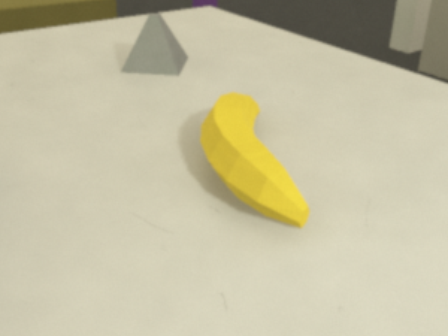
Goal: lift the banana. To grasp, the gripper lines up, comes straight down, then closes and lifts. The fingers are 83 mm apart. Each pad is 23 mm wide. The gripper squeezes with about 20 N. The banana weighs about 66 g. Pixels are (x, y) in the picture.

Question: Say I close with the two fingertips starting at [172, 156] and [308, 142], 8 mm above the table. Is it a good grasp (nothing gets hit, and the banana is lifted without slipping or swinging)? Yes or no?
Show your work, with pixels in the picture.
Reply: Way in: clear.
The fingers overlap it by 20 mm from their tips.
Width at the pads: 33 mm
Once gripped, the pads press on it about 5° from head-on.
Weight: about 66 g
Center of mass: [239, 142], 6 mm horizontally from the middle of where it's gripped
The pads can hold that.
Answer: Yes
